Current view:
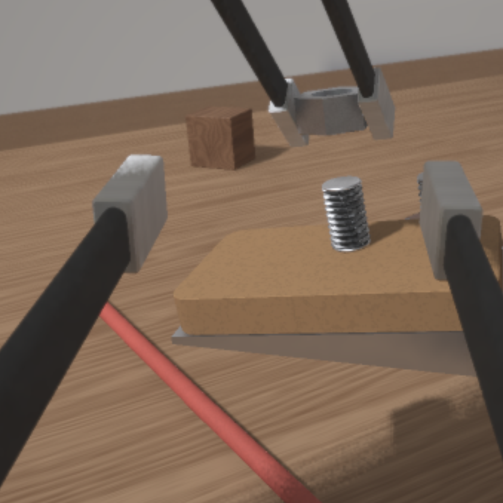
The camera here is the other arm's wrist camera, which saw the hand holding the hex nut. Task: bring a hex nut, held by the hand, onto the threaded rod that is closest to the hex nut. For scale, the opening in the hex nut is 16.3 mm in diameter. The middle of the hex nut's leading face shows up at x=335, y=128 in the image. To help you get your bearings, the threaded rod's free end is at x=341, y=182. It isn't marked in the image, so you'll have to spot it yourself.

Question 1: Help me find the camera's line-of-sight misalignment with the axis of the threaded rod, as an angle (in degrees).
73°
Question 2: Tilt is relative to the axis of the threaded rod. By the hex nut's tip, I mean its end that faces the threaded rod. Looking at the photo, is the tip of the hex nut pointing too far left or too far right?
It's pointing too far left.
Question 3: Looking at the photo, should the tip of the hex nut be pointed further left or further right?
It should be pointed further right.
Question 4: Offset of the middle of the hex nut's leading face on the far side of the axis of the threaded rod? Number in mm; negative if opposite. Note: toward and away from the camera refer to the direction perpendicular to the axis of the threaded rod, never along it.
4
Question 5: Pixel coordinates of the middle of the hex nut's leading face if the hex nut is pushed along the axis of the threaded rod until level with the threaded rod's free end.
x=343, y=178
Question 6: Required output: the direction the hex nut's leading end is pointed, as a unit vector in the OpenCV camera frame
[0.11, 0.96, 0.26]
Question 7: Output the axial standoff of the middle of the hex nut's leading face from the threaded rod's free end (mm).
20 mm
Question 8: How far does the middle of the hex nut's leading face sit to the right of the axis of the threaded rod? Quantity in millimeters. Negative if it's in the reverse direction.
1
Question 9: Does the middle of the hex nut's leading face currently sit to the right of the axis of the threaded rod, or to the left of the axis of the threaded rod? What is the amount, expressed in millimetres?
Right, 1 mm
